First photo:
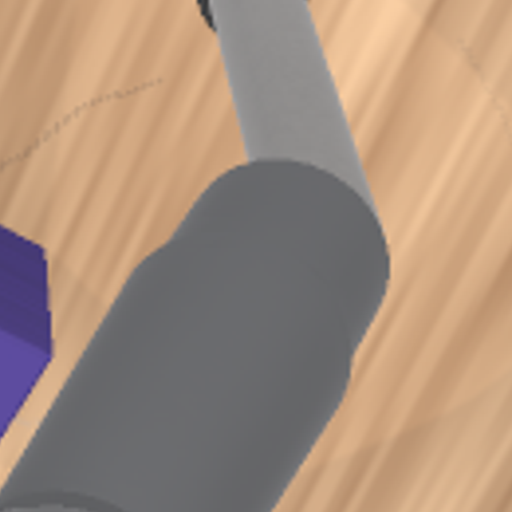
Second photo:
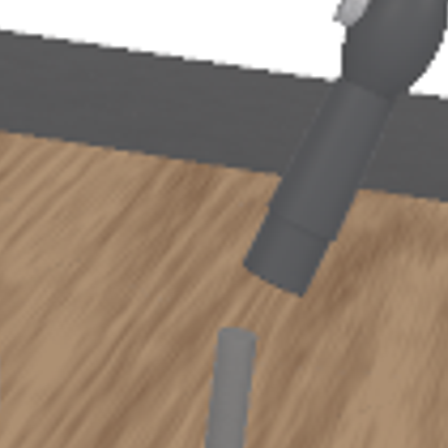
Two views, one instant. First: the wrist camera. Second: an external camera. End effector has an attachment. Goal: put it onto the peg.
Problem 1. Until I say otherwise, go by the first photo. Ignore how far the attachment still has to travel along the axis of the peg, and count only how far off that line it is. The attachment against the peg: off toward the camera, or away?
toward the camera
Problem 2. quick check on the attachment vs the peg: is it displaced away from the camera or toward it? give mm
toward the camera, 5.6 mm
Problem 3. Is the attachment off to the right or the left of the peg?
It's off to the left.
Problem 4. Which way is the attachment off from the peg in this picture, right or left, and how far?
Left, 2.6 mm
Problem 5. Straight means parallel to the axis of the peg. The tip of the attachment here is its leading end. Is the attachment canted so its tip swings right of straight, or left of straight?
Right
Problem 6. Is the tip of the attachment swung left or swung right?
It's swung right.
